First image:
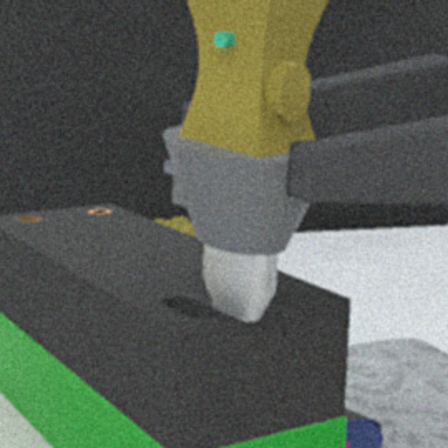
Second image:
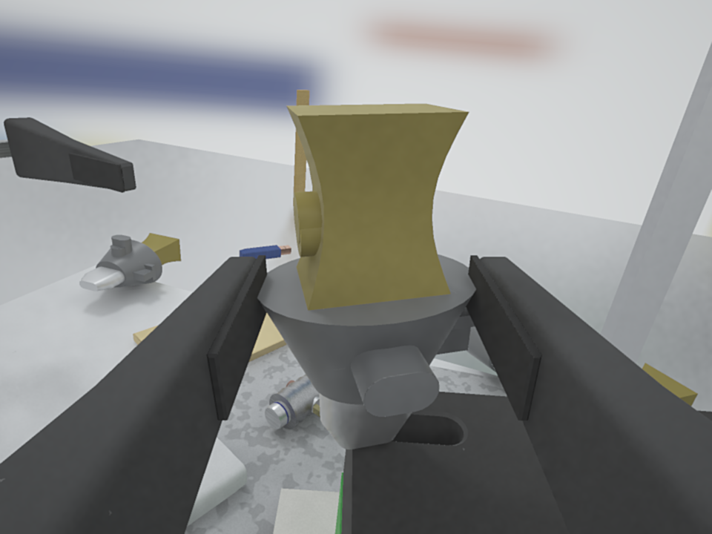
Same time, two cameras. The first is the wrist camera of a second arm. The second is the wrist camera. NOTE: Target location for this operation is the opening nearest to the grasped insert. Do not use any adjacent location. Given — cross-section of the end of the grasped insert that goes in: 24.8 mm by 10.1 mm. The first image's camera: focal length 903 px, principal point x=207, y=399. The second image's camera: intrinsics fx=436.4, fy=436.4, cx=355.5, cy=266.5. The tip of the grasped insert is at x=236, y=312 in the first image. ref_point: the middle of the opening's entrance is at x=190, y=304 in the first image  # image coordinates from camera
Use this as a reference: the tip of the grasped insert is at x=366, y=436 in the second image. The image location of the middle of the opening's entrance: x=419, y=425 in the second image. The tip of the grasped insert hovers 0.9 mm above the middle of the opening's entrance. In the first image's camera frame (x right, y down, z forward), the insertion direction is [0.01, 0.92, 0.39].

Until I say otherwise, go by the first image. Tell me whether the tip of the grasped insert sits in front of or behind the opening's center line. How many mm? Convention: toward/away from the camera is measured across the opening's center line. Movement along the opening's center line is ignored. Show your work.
The first image: tip at x=236, y=312, opening at x=190, y=304
The second image: tip at x=366, y=436, opening at x=419, y=425
Let g be the gap along the axis, d the offset away from the first image's camera, and s the offset to the right in the first image
s ≈ 13.4 mm
In the first image it looks -2.3 mm out along the axis: 0.96 g + 0.29 d - 0.01 s = -2.3
In the second image it looks -13.3 mm across the axis (right is positive): 0.97 d - 0.25 s = -13.3
Solving: g = 0.8 mm, d = -10.3 mm
Final answer: in front, 10.3 mm

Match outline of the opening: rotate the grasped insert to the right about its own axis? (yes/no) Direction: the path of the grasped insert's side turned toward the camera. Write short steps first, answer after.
Across its tip, its midline runs from x=217, y=304 to x=256, y=320
Matched to the opening, that would run from x=222, y=302 to x=251, y=321
So it's rolled about 13° to the right
Final answer: no

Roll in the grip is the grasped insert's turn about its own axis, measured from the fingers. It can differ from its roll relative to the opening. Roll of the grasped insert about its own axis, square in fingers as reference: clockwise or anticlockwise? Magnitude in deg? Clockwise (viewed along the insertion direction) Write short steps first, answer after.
Across its tip, its midline runs from x=217, y=304 to x=256, y=320
Square in the fingers, that would run from x=222, y=302 to x=251, y=321
So it's rolled about 13° anticlockwise
Final answer: anticlockwise, 13 degrees

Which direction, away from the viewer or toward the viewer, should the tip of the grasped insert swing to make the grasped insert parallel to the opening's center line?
toward

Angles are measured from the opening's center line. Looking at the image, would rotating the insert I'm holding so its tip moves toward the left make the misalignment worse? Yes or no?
Yes

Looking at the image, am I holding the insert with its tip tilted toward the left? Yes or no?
Yes
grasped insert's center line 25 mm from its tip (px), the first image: x=241, y=226
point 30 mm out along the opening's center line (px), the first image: x=189, y=203
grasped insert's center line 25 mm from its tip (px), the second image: x=367, y=361
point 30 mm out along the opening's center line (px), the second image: x=437, y=338
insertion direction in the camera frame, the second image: [-0.09, 0.91, 0.41]
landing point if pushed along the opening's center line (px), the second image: x=366, y=439
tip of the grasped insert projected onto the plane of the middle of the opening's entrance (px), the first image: x=236, y=315
